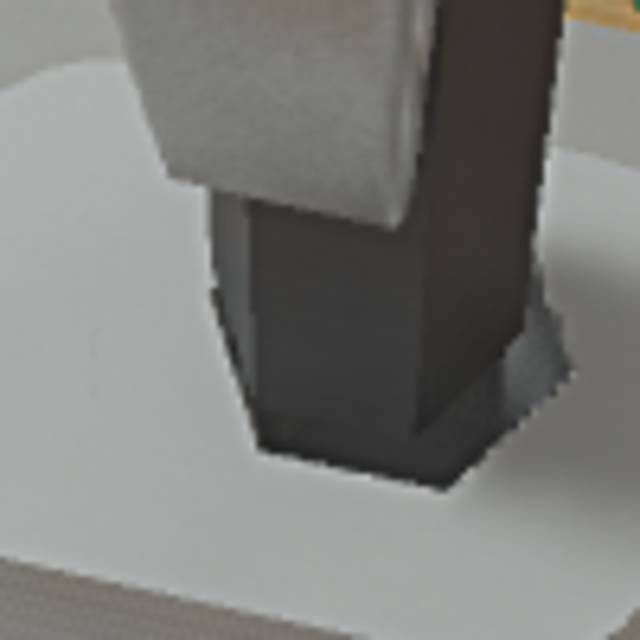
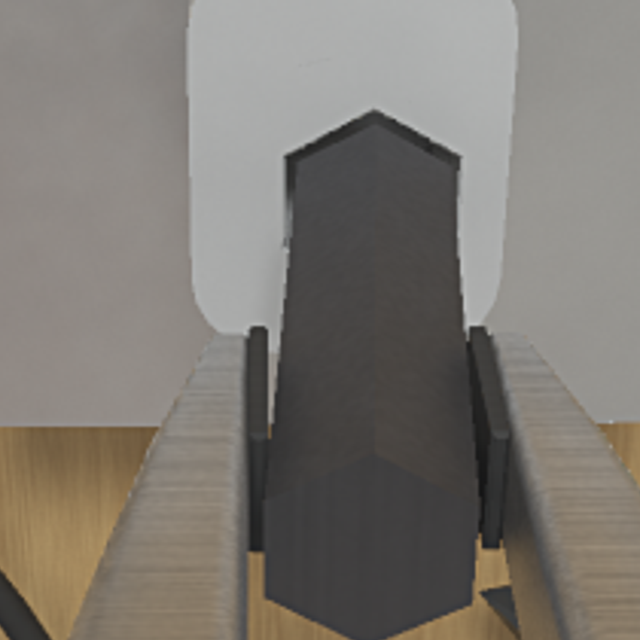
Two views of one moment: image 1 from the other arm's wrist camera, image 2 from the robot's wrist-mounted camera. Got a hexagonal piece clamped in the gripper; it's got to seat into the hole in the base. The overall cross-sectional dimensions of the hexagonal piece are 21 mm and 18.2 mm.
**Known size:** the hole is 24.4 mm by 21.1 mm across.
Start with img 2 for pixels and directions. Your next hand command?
Tilt the hexagonal piece's tail end 4° right, pivoting on its tip. Shift the hexagonal piece 2 mm away from the camera. Then push it straight in.
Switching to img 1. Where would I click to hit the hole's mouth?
x=392, y=330
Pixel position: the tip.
x=366, y=299
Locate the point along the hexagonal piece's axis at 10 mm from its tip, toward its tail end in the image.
x=368, y=231
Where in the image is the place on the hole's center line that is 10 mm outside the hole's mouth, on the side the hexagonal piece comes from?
x=394, y=254
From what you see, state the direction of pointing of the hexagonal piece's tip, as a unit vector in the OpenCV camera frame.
[-0.02, 0.44, 0.90]
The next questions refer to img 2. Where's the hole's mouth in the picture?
x=371, y=204
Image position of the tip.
x=373, y=203
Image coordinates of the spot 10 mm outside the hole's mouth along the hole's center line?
x=376, y=241
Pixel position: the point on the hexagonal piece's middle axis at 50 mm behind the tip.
x=371, y=450
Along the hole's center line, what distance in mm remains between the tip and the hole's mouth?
4 mm
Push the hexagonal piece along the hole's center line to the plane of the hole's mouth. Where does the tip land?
x=371, y=190
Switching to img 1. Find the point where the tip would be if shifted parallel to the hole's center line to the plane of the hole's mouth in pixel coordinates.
x=365, y=325
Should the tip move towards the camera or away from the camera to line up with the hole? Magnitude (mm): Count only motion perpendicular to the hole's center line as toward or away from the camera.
0 mm
